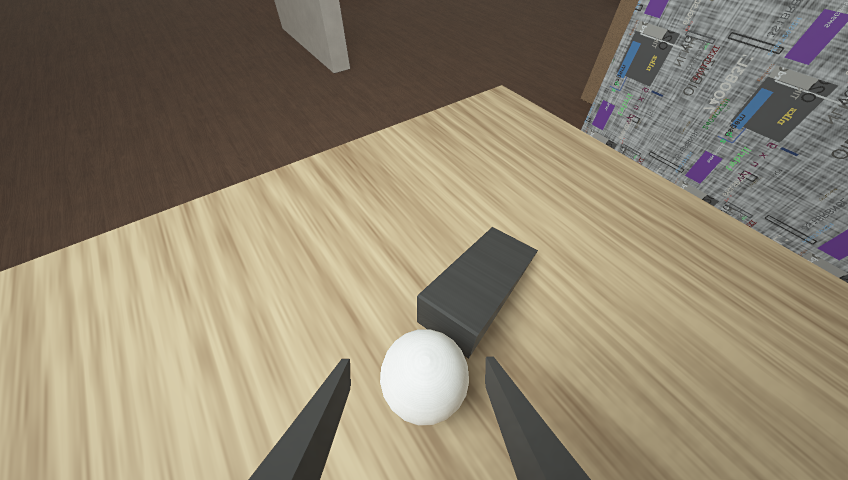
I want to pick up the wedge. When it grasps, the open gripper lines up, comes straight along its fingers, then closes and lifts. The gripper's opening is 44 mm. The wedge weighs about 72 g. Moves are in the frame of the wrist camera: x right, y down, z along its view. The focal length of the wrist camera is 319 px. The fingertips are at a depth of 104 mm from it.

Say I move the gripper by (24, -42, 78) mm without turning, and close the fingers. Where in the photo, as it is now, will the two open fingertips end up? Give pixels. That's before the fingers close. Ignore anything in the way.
(424, 241) and (501, 240)

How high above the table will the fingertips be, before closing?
57 mm

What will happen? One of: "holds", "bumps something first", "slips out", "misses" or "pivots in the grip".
misses

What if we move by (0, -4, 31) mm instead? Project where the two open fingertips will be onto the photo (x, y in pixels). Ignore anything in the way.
(367, 331) and (471, 330)

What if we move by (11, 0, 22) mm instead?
(390, 349) and (501, 348)
